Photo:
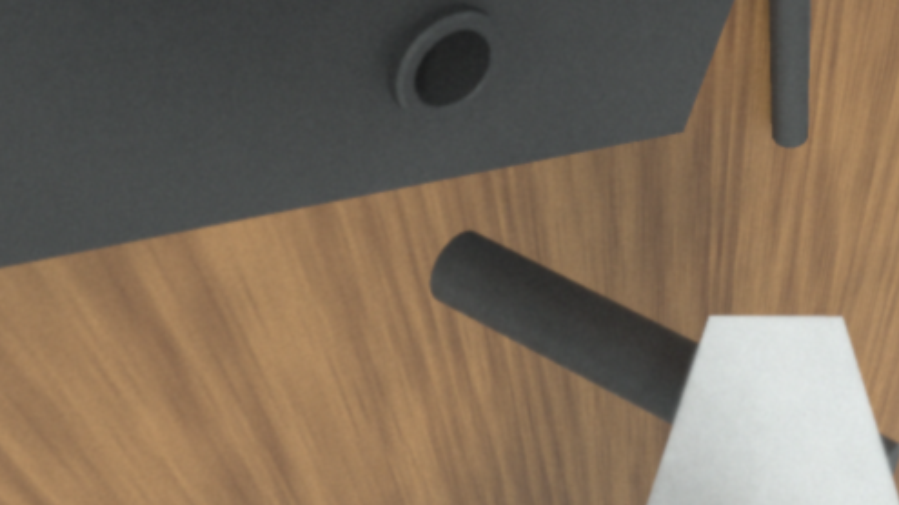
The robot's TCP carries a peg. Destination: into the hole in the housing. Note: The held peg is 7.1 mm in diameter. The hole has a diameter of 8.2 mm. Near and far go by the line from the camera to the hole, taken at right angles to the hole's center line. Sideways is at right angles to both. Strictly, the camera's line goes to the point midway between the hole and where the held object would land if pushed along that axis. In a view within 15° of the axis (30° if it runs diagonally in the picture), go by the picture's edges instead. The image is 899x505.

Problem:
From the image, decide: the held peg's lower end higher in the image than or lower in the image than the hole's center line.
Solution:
lower
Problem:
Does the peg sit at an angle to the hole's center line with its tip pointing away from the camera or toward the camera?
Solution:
toward
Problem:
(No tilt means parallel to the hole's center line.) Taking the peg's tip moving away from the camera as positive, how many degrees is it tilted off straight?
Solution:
-2.2°
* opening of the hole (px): (455, 70)
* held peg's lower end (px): (457, 266)
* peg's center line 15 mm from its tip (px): (591, 335)
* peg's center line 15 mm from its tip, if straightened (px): (560, 370)
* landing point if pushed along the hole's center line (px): (385, 193)
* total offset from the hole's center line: 14 mm
